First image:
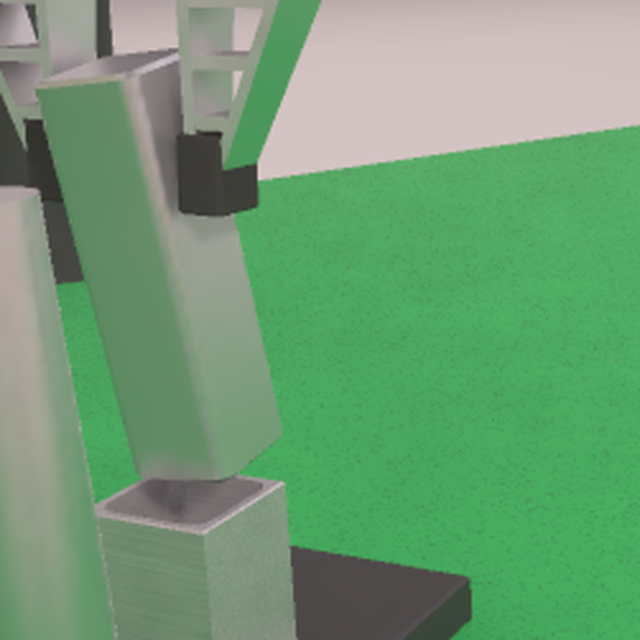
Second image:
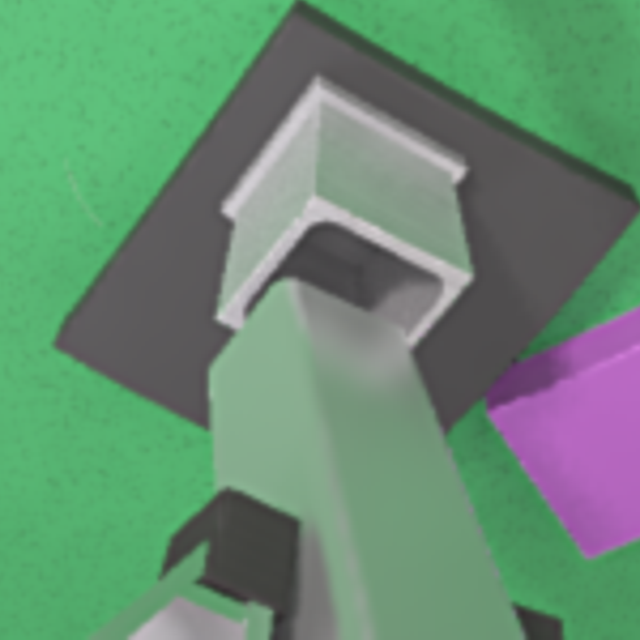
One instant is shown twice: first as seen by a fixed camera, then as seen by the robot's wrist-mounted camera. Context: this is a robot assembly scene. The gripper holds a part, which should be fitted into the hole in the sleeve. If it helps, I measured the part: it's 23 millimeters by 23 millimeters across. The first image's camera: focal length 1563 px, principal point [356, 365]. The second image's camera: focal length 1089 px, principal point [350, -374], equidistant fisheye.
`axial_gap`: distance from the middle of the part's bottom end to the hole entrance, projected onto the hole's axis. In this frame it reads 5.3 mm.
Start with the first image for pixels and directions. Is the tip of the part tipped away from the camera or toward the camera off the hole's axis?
Away

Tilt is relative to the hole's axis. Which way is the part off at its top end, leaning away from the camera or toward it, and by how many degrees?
Toward the camera, 2°

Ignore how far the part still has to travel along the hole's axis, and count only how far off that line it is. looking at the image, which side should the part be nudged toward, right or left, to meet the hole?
left

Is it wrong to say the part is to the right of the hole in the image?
No

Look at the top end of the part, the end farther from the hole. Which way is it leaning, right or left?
Left

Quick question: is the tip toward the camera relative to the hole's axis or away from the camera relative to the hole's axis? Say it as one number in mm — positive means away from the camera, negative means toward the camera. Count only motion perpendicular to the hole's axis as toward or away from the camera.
+6
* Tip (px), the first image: [211, 456]
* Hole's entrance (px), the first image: [184, 496]
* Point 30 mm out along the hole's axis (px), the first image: [170, 346]
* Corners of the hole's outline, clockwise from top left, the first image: [95, 509], [170, 467], [270, 483], [200, 527]
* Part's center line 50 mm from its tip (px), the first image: [151, 212]
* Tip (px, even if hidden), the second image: [306, 354]
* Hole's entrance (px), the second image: [343, 302]
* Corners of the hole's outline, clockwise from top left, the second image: [319, 211], [454, 282], [365, 383], [233, 318]
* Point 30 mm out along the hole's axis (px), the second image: [342, 424]
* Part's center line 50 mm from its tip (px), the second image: [356, 579]
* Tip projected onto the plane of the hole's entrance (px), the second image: [307, 334]
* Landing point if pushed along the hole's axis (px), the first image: [213, 482]
